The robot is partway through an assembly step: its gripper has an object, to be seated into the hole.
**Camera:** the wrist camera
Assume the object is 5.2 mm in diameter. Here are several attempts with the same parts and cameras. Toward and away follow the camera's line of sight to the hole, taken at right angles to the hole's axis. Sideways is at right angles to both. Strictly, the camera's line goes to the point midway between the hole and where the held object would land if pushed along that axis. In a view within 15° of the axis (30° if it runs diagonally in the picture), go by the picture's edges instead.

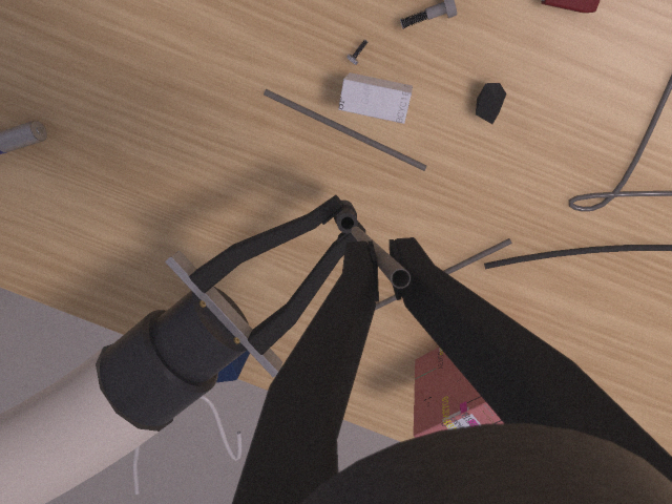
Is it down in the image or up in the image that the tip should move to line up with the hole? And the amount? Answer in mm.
up, 0.3 mm
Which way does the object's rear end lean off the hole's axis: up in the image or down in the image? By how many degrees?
up, 3°
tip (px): (355, 231)
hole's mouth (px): (347, 223)
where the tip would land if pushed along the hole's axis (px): (353, 223)
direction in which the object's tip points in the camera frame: [-0.04, -0.12, 0.99]
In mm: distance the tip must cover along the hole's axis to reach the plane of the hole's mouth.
Unclear when looking along the axis: about 29 to 61 mm. A side view would settle it.

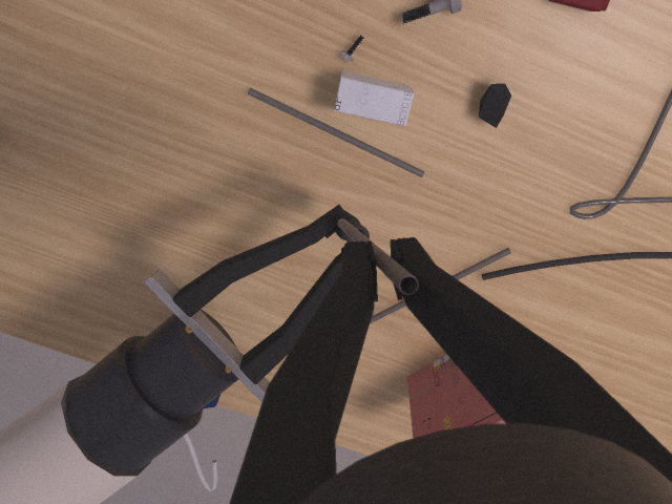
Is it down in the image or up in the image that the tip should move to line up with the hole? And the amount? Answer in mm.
down, 7.2 mm
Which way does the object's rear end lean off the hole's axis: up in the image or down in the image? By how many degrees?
0°
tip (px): (342, 223)
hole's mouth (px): (358, 236)
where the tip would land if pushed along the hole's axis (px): (342, 223)
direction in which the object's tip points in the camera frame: [-0.11, -0.17, 0.98]
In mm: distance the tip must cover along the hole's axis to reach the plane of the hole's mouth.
Unclear when looking along the axis: about 0 to 24 mm. A side view would settle it.

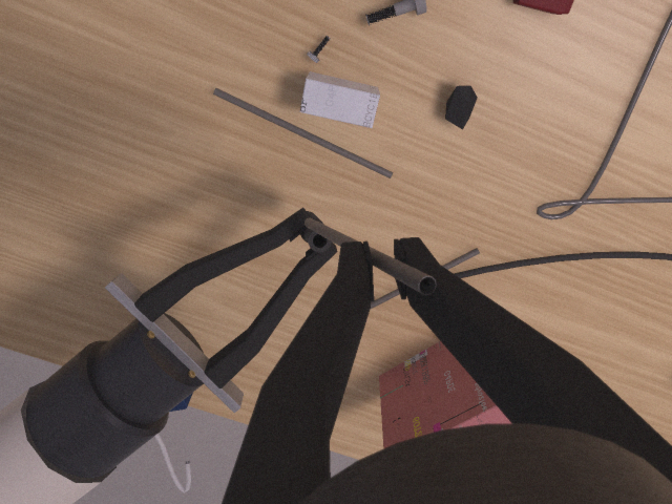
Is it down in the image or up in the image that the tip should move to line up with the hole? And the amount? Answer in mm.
down, 9.8 mm
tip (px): (309, 222)
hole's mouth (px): (319, 240)
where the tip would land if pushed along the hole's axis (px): (308, 222)
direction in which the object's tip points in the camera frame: [-0.27, -0.17, 0.95]
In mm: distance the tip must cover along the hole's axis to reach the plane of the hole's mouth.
Unclear when looking along the axis: about 0 to 25 mm. A side view would settle it.

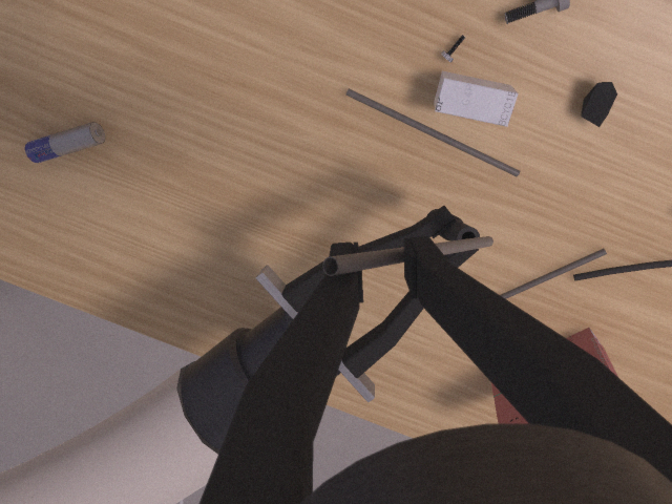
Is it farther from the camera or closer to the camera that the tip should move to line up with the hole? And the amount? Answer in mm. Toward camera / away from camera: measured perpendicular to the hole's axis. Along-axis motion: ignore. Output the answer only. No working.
closer, 2.9 mm
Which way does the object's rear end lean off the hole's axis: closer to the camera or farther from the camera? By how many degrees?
closer, 33°
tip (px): (488, 241)
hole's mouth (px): (468, 238)
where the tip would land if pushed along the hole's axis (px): (476, 235)
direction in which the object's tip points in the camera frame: [0.54, -0.06, 0.84]
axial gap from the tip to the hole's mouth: 20.8 mm

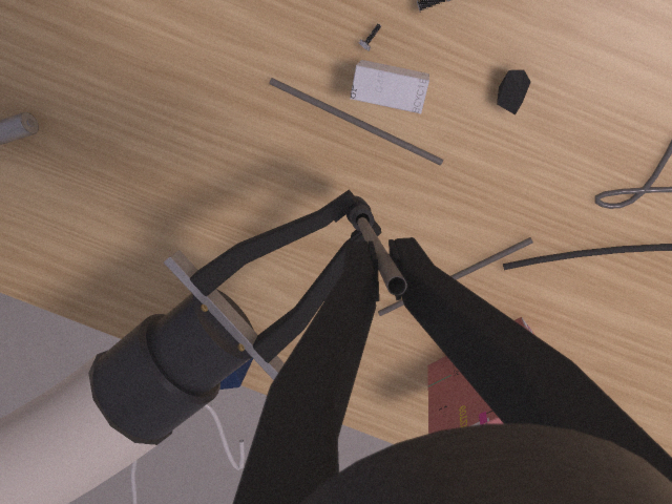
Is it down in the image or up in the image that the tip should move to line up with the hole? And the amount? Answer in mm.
up, 0.1 mm
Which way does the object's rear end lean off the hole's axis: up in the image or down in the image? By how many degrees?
0°
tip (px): (362, 222)
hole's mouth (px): (362, 220)
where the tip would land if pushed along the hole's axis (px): (361, 220)
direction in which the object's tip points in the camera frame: [-0.01, -0.17, 0.99]
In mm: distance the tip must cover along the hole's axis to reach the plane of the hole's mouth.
Unclear when looking along the axis: about 3 to 32 mm. A side view would settle it.

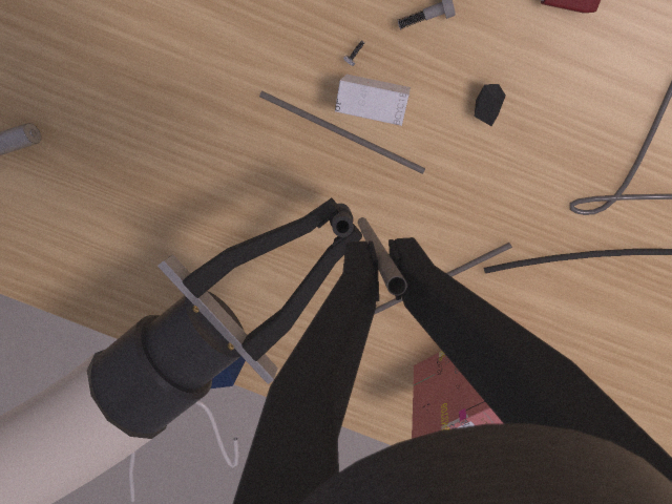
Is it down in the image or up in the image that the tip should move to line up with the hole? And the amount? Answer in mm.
down, 5.6 mm
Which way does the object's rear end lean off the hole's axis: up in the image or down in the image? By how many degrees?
0°
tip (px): (362, 222)
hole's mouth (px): (342, 226)
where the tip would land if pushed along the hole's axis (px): (359, 217)
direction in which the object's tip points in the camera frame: [-0.01, -0.17, 0.99]
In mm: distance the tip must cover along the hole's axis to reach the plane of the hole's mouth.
Unclear when looking along the axis: about 22 to 53 mm. A side view would settle it.

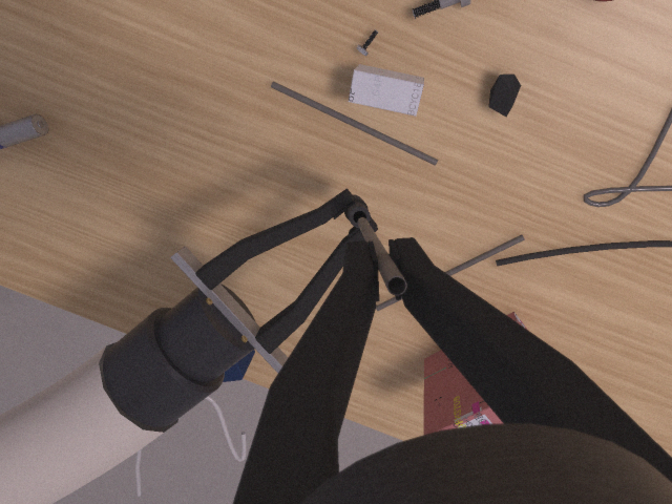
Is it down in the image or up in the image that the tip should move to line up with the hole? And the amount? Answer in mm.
0.0 mm
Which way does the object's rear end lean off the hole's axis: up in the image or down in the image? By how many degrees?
0°
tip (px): (362, 222)
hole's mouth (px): (359, 217)
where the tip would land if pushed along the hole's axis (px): (359, 217)
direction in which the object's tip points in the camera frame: [-0.01, -0.17, 0.99]
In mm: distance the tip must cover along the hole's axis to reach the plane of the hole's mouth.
Unclear when looking along the axis: about 19 to 50 mm. A side view would settle it.
